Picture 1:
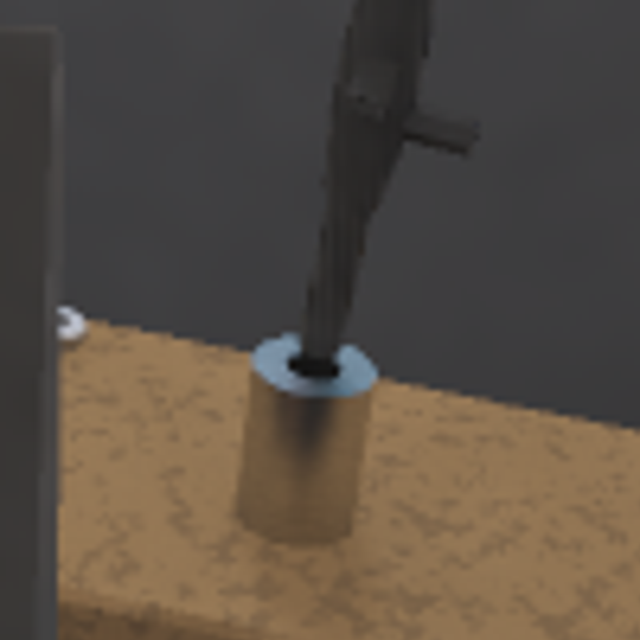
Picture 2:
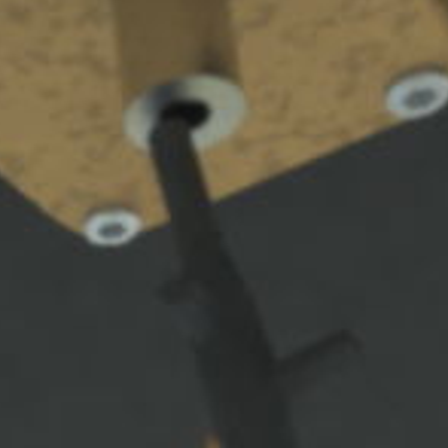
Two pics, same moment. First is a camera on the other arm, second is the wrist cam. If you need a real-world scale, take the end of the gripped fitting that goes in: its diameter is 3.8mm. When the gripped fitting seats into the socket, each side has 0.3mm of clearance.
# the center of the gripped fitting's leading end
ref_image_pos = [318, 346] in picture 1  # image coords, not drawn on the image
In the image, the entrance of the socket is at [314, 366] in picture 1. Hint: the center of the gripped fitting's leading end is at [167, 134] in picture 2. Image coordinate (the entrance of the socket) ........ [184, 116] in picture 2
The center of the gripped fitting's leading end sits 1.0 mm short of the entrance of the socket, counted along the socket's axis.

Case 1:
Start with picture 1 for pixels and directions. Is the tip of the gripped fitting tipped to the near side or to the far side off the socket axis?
far side
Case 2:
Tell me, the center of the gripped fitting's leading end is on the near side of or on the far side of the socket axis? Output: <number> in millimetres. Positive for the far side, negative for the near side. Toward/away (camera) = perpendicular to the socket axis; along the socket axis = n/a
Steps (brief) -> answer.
Picture 1: tip at [318, 346], socket at [314, 366]
Picture 2: tip at [167, 134], socket at [184, 116]
Let g be the gap along the axis, d the offset away from picture 1's camera, and s the offset to the right in picture 1
s ≈ 0.1 mm
In picture 1 it looks 1.7 mm out along the axis: 0.88 g + 0.47 d = 1.7
In picture 2 it looks -1.6 mm across the axis (right is positive): -0.88 d - 0.48 s = -1.6
Solving: g = 1.0 mm, d = 1.8 mm
Answer: 1.8
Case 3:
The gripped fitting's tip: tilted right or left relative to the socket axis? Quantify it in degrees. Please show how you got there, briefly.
Tip at [318, 346]
30 mm back along its center line: [387, 38]
If it were straight, that would be at [365, 8]
The difference has a component of 26.0 px right
At about 12.82 px/mm, that's 26.0 / 12.82 = 2.0 mm
Its rear end leans asin(2.0 / 30) = 4° that way, so its tip points left
Answer: 4° left
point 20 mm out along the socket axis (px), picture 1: [345, 143]
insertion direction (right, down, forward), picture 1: [-0.11, 0.95, 0.30]
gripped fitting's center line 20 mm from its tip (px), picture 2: [218, 309]
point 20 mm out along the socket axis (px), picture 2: [211, 315]
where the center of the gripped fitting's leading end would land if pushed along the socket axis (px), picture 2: [166, 125]
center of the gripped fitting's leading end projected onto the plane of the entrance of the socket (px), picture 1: [317, 356]
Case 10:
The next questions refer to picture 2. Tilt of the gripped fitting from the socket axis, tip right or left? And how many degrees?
6° left
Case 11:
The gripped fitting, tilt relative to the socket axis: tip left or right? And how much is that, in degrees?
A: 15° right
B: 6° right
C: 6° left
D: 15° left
C
